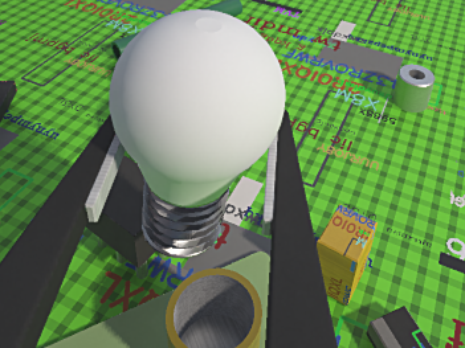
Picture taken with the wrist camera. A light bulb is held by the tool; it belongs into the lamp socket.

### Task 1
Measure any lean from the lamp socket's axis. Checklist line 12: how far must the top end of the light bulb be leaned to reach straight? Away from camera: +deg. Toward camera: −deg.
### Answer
2°
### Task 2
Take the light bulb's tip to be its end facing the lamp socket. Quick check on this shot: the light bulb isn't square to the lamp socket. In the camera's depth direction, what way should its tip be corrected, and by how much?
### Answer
Toward the camera, 2°
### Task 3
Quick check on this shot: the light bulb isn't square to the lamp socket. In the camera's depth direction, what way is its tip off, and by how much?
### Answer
Away from the camera, 2°
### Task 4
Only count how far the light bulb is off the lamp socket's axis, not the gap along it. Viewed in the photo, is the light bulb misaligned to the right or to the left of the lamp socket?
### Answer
Left
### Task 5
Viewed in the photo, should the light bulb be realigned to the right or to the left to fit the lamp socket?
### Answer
Right
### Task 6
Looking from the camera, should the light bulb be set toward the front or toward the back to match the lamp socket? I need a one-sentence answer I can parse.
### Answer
It should be set toward the front.
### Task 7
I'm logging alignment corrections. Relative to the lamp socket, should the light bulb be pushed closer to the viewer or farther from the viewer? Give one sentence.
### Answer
It should be pushed closer to the viewer.
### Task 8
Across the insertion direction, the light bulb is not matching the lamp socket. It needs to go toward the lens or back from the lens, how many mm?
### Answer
Toward the lens, 14 mm.
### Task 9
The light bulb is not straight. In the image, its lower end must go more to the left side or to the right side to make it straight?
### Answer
right
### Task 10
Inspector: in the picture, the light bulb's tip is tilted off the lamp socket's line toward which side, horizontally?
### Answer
Left
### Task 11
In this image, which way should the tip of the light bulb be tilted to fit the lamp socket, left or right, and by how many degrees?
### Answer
Right, 7 degrees
